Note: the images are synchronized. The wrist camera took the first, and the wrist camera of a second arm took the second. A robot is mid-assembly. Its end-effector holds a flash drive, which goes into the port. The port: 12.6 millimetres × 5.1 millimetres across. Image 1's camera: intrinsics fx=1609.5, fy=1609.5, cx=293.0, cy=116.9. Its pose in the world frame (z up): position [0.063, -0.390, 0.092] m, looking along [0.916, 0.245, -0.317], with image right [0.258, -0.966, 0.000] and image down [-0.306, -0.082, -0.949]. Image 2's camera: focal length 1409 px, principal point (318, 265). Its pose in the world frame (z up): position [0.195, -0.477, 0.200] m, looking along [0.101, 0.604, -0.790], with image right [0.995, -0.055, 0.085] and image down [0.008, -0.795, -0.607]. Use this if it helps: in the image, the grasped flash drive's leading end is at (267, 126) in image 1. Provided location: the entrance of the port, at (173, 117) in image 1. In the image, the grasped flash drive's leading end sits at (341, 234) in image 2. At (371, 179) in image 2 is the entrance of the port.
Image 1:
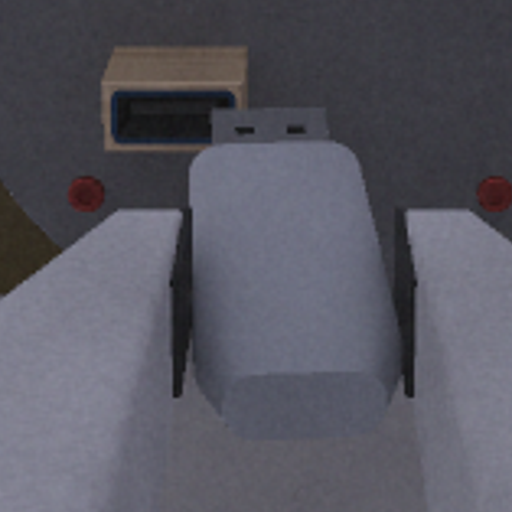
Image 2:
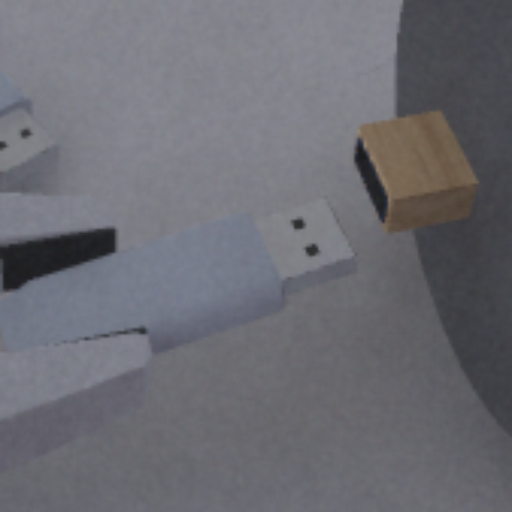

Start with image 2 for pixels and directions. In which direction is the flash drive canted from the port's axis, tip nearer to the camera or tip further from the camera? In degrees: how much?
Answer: 2 deg nearer
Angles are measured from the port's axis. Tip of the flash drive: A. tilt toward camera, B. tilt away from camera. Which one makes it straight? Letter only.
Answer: B
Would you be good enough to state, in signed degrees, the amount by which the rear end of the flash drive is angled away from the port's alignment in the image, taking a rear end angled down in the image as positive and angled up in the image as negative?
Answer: +7°
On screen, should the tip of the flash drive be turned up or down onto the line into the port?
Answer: down
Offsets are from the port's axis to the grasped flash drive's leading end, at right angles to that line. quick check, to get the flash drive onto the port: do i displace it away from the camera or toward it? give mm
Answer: away from the camera, 8.0 mm
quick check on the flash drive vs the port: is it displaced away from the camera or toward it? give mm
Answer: toward the camera, 8.0 mm
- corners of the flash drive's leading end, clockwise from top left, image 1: (210, 108), (323, 105), (323, 144), (211, 147)
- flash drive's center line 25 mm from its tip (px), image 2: (183, 287)
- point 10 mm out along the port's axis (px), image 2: (310, 191)
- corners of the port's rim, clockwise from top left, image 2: (359, 139), (386, 199), (382, 220), (356, 161)
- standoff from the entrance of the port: 8.8 mm
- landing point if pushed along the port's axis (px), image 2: (395, 223)
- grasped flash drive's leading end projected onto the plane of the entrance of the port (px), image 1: (268, 101)
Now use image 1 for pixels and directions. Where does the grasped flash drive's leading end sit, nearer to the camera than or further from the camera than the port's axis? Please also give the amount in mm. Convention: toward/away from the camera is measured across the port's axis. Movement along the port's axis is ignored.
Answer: 3.4 mm nearer
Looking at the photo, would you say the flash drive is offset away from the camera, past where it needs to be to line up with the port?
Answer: No
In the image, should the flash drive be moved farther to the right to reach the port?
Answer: No
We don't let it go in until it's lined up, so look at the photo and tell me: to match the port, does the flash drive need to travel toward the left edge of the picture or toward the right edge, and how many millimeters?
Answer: Toward the left edge, 10.3 mm
